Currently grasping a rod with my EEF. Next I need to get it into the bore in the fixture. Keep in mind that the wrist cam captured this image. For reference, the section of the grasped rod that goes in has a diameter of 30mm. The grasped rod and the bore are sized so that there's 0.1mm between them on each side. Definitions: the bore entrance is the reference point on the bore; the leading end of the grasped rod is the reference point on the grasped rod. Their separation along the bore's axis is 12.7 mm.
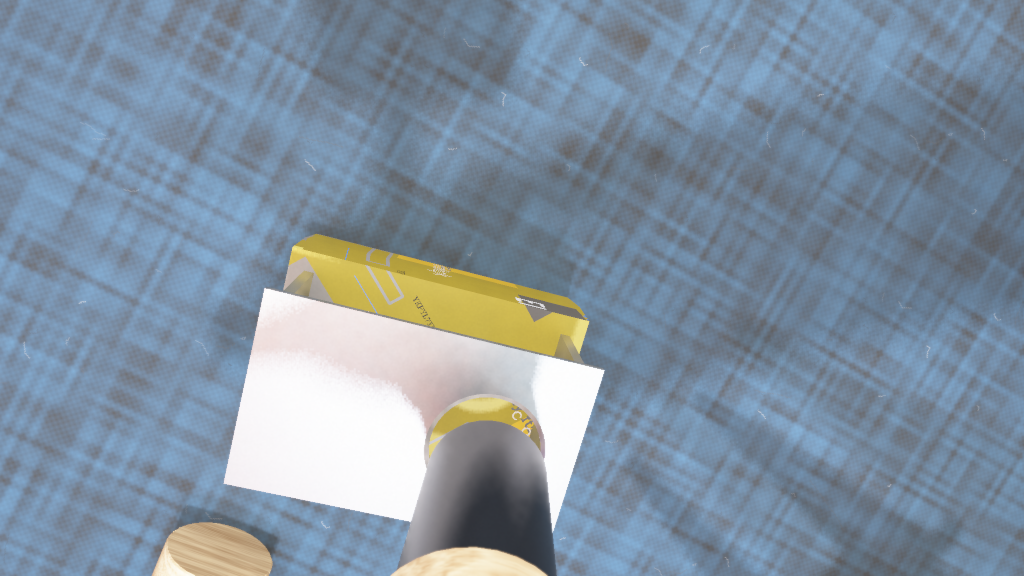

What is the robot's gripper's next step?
Tilt the rod's tail end 5 degrees to the right and 3 degrees away from the viewer, pivoting on its leading end. Then push it straight in.
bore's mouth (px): [485, 451]
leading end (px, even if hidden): [487, 474]
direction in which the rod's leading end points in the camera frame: [0.01, -0.17, 0.99]
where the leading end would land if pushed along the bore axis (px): [485, 451]
